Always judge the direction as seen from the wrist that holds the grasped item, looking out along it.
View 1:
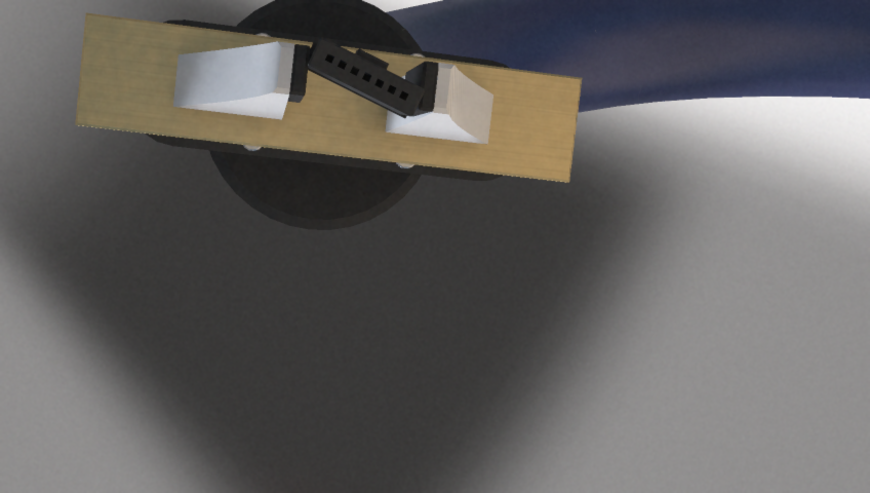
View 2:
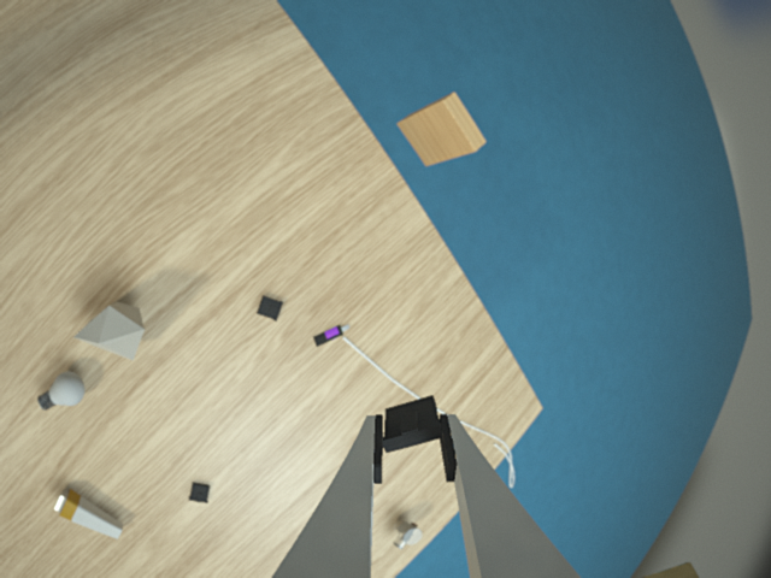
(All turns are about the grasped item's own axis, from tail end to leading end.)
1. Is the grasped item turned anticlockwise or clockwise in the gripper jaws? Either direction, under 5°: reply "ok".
anticlockwise
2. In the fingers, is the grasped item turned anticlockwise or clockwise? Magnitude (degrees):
anticlockwise, 19.5°
